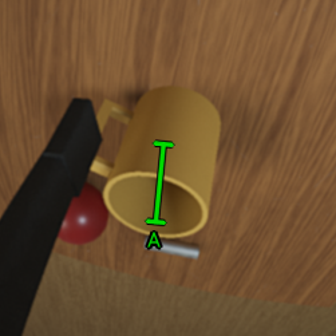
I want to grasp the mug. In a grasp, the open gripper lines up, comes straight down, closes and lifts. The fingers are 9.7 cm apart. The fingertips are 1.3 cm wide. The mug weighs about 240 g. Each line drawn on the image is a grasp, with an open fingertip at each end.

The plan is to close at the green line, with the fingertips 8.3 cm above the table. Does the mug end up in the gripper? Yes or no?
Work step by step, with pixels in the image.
Open fingertips: (155, 221) and (163, 144)
Way in: clear.
The fingers overlap it by 1.8 cm from their tips.
Width at the pads: 7.8 cm
Once gripped, the pads press on it head-on.
Weight: about 240 g
Center of mass: (161, 151), 0.6 cm horizontally from the middle of where it's gripped
The pads can hold that.
Answer: Yes
